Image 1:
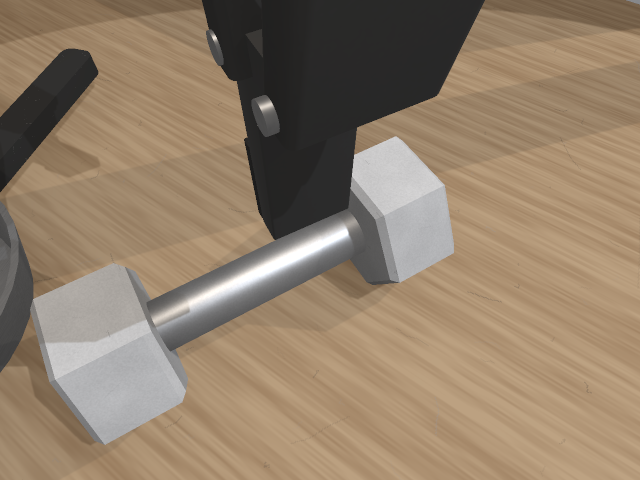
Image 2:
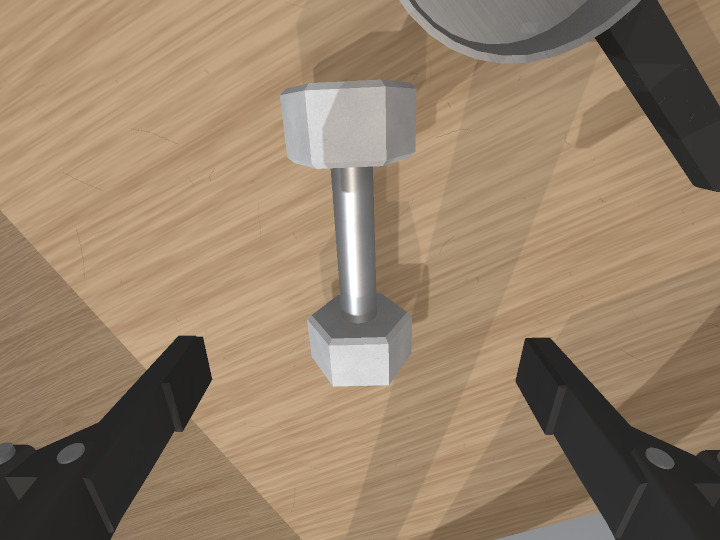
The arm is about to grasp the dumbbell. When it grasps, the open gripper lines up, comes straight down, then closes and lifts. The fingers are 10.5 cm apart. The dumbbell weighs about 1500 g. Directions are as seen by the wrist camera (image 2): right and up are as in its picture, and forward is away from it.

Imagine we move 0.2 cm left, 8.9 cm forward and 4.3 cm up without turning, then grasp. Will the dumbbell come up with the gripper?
No.

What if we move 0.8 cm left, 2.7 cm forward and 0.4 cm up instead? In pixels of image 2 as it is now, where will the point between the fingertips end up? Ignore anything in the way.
(342, 332)
